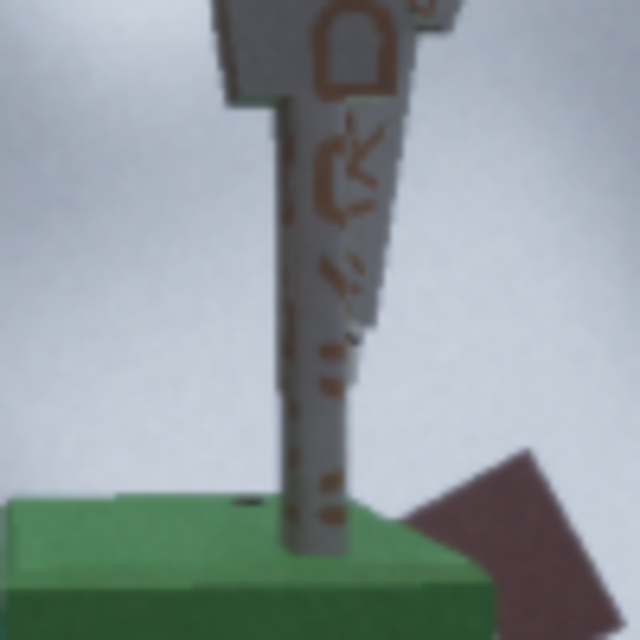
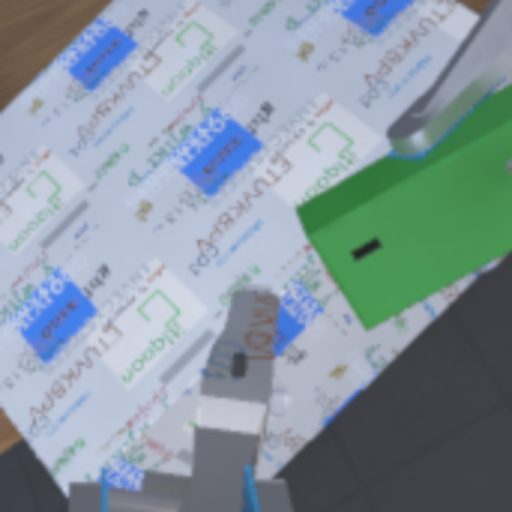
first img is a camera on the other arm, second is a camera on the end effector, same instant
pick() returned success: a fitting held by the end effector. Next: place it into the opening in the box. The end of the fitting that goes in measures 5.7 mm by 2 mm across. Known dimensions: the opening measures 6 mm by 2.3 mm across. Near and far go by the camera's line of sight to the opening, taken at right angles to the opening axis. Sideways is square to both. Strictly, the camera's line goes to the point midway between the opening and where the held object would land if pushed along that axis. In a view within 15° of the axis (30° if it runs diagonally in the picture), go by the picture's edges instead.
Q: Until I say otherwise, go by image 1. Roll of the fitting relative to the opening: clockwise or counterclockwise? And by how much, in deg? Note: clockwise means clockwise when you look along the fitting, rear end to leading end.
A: Clockwise, 36°
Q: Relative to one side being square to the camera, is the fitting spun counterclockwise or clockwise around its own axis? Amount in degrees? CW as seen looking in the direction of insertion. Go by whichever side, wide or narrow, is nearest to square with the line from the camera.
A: Unclear from this view: somewhere between 42° clockwise and 0°. A closer look or another angle would help.
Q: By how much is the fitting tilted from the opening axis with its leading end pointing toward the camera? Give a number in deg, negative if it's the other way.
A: 9
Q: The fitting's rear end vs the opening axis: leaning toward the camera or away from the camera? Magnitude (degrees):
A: Away, 9°
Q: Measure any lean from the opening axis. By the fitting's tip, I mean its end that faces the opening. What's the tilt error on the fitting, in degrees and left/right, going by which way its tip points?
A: 9° left
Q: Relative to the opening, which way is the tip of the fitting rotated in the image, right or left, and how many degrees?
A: Left, 9 degrees
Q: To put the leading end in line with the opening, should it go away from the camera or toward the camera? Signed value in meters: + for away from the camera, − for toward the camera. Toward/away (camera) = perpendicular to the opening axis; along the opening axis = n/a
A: -0.0228
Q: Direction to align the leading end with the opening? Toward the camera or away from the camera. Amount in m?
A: Toward, 0.0228 m
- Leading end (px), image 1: (328, 379)
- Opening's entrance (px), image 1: (248, 500)
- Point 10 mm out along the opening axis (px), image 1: (247, 359)
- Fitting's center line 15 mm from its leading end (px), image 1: (356, 196)
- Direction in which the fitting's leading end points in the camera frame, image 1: [-0.16, 0.99, 0.01]
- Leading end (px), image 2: (258, 289)
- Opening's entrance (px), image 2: (366, 249)
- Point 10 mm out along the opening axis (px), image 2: (377, 271)
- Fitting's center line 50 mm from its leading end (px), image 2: (233, 410)
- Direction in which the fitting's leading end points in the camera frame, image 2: [0.20, -0.55, 0.81]
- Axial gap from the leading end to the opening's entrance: 0.0079 m
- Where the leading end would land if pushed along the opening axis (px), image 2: (252, 271)
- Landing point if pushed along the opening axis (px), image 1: (329, 479)
